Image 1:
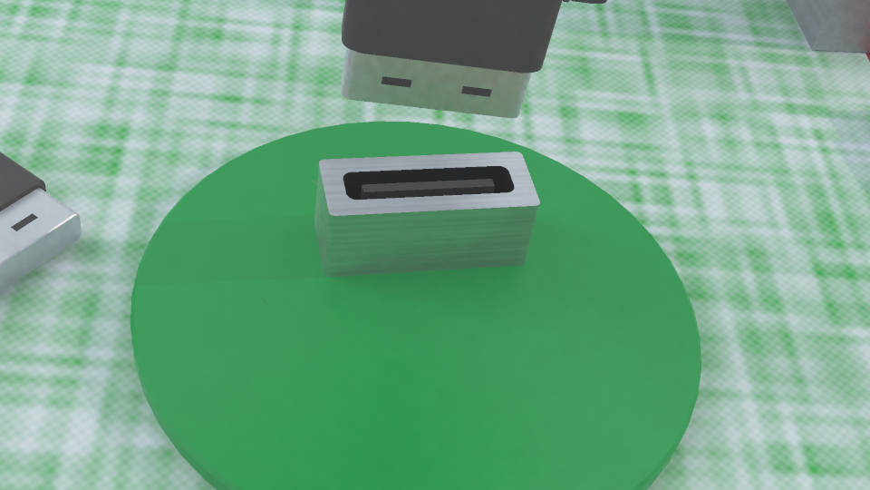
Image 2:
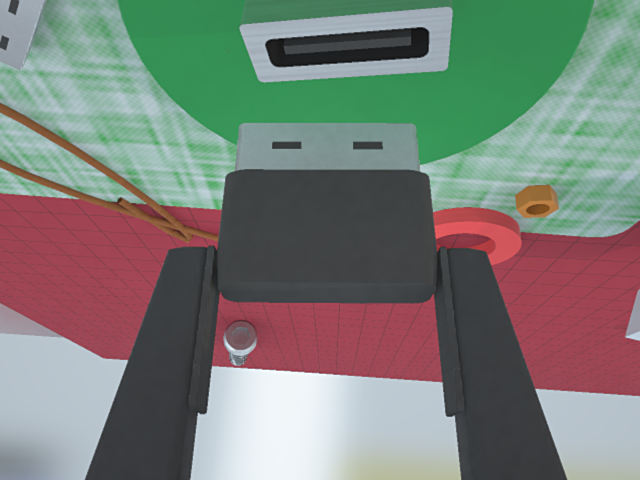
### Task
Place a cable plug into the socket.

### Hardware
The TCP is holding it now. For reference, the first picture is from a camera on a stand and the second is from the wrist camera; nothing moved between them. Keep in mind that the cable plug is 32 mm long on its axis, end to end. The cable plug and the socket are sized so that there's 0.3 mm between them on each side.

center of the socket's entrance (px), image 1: (429,182)
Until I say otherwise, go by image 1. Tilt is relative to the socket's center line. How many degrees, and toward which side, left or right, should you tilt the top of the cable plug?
3 degrees, left
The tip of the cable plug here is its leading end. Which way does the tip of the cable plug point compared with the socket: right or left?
Left
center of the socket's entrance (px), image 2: (346,48)
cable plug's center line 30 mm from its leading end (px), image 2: (326,280)
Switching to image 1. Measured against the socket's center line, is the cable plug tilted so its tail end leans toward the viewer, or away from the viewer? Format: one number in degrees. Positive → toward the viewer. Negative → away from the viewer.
-1
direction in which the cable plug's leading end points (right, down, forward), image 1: [-0.18, 0.71, 0.68]
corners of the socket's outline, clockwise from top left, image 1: (341,172), (506,165), (516,192), (347,200)
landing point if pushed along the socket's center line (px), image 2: (334,51)
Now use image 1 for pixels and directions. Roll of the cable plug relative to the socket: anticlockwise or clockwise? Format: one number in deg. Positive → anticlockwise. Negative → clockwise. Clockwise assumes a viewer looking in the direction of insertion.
-9
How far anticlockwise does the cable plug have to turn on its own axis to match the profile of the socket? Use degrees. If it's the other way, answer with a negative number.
9
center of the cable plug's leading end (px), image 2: (327,134)
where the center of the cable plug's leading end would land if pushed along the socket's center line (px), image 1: (417,184)
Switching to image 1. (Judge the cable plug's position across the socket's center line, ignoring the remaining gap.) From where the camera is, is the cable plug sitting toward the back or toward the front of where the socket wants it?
front
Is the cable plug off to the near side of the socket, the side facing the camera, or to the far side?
near
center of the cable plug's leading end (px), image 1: (430,97)
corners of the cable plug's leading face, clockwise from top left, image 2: (237,121), (417,122), (411,146), (243,146)
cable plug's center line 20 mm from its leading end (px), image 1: (451,6)
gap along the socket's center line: 21.7 mm
